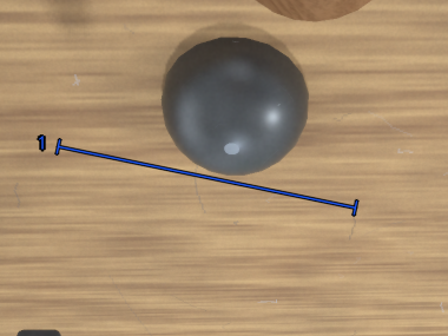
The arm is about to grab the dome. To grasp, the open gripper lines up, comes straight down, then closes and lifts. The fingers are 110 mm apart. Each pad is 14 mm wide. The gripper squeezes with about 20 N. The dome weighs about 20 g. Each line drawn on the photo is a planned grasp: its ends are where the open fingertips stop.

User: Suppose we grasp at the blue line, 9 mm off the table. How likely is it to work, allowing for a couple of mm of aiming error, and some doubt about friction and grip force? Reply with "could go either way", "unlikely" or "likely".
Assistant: unlikely
